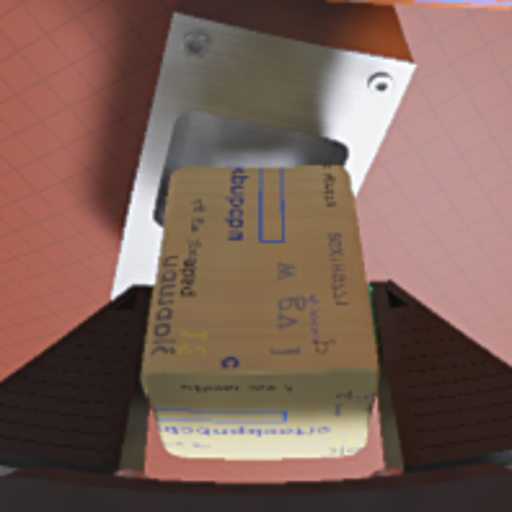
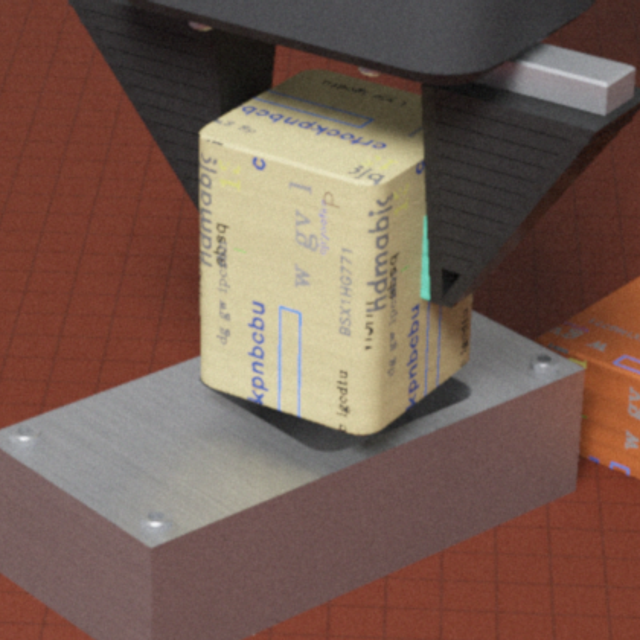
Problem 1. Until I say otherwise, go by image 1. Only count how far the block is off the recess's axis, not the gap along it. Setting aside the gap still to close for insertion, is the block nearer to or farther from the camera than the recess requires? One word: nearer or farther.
farther

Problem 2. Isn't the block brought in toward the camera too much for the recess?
No

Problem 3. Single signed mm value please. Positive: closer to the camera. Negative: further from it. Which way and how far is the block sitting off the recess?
-5.2

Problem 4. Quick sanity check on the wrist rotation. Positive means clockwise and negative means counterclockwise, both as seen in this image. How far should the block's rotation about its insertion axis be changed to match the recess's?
16°

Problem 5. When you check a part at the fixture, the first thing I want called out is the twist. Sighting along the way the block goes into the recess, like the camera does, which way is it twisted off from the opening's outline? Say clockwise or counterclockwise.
counterclockwise

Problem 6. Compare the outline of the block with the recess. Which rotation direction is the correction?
Clockwise

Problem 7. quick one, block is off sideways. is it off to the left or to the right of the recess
to the right

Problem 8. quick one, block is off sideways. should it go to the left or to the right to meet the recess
to the left

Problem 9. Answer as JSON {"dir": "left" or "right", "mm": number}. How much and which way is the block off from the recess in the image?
{"dir": "right", "mm": 3.6}
